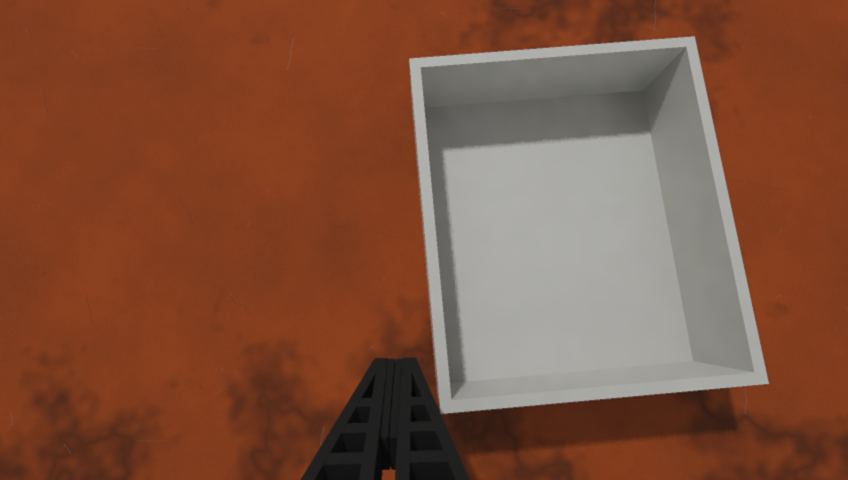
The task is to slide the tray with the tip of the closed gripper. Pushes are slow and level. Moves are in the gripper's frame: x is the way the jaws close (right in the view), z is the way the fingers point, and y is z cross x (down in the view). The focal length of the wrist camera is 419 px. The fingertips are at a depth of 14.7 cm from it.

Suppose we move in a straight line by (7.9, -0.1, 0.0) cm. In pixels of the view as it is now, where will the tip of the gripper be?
(621, 365)

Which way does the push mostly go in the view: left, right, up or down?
right

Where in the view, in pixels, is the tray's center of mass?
(556, 224)

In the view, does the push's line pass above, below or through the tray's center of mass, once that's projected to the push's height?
Below it

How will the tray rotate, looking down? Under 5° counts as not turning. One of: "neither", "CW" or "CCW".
CCW

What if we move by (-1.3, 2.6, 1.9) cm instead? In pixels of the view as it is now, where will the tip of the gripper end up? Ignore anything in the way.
(368, 395)

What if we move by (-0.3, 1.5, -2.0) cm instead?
(385, 451)

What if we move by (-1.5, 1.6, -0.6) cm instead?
(354, 422)

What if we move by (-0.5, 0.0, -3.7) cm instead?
(370, 462)

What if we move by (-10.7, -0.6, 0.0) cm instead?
(85, 366)

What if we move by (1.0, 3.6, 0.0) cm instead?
(426, 448)

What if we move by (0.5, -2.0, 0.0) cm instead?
(407, 324)
